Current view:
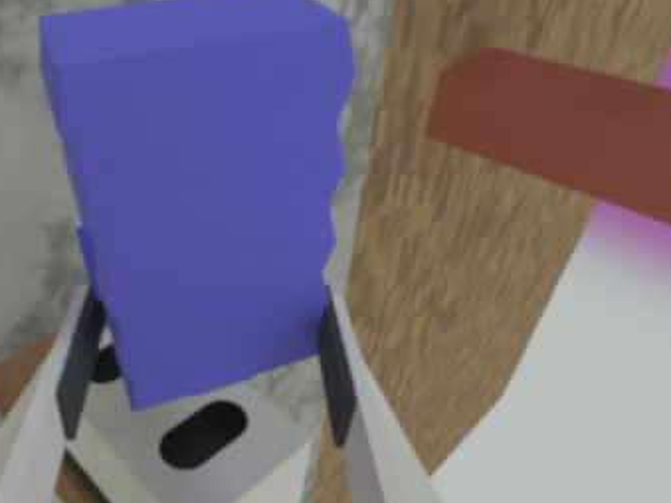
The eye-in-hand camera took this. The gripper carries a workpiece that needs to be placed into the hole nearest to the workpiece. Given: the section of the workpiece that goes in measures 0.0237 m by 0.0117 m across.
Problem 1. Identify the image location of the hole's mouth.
[204, 433]
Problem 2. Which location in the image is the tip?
[216, 369]
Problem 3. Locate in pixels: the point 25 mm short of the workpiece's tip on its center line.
[210, 290]
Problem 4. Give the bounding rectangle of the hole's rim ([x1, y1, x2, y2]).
[158, 400, 248, 470]
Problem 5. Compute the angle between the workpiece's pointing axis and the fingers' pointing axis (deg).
86 degrees
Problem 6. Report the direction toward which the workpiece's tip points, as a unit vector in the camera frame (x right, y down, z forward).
[0.04, 0.74, 0.68]
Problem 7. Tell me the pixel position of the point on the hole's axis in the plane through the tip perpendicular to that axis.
[204, 377]
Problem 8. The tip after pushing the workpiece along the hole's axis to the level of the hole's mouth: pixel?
[216, 424]
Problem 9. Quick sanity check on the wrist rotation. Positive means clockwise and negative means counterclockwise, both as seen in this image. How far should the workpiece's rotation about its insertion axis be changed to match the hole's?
-23°
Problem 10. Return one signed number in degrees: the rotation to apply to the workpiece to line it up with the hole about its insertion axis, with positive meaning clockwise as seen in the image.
-23
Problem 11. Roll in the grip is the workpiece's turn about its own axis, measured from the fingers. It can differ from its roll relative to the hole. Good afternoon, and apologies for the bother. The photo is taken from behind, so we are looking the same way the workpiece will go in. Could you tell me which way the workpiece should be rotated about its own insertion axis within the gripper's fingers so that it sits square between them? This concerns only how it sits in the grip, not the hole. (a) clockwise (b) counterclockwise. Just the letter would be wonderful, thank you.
a
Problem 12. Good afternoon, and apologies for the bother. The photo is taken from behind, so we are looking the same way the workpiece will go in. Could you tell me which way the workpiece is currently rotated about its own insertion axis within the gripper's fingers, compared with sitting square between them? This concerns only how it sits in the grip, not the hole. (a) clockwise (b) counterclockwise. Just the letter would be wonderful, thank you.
b
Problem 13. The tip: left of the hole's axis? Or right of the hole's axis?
right
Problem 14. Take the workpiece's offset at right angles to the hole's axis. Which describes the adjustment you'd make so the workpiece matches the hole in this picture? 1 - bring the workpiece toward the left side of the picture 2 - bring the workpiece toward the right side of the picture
1
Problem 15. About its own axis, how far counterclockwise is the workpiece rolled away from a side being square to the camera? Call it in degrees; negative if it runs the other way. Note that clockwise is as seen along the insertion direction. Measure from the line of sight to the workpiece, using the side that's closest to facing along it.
15
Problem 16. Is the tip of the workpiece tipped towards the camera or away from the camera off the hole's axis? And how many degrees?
away, 4 degrees
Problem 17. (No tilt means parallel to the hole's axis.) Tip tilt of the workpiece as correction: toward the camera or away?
As correction, the tip should be tilted 4° toward the camera.
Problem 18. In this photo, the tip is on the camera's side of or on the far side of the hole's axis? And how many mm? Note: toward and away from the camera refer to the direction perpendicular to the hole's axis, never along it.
far side, 2.6 mm
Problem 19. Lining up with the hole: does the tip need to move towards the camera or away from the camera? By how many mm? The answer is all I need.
towards, 2.6 mm
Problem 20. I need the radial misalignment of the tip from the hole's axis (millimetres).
3.9 mm
